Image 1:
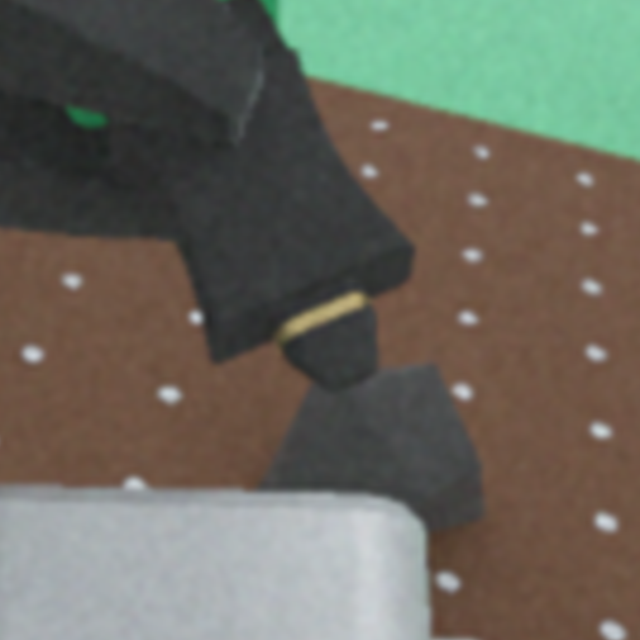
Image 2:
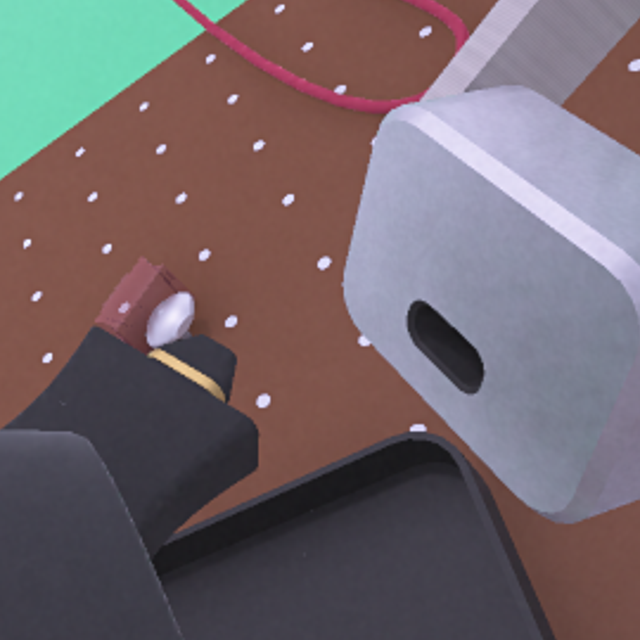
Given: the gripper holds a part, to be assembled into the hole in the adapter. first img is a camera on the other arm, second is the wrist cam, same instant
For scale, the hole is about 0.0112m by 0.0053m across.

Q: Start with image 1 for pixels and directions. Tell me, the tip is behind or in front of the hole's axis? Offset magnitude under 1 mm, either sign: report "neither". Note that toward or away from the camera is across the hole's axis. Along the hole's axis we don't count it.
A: behind
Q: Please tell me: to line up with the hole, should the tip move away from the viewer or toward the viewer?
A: toward
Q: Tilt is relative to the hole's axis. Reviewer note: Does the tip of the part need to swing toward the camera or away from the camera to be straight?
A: The tip needs to swing 8° away from the camera.
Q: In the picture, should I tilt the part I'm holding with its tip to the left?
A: Yes
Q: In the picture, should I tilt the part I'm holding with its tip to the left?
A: Yes
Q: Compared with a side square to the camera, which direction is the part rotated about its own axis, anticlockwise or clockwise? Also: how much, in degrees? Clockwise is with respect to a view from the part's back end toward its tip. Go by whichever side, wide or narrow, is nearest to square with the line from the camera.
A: anticlockwise, 15°
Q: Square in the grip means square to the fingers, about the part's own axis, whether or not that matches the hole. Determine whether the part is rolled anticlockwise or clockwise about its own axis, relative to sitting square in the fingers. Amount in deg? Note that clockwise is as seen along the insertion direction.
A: anticlockwise, 2°
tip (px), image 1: (354, 380)
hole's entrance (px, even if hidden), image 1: (192, 546)
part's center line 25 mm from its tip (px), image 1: (251, 187)
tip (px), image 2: (217, 349)
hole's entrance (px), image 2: (443, 346)
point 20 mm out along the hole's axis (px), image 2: (289, 390)
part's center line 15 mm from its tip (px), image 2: (140, 426)
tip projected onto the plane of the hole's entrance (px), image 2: (341, 316)
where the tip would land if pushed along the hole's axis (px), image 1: (362, 570)
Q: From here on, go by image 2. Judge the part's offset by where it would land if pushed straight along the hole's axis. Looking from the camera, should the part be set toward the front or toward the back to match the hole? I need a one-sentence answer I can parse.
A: It should be set toward the front.
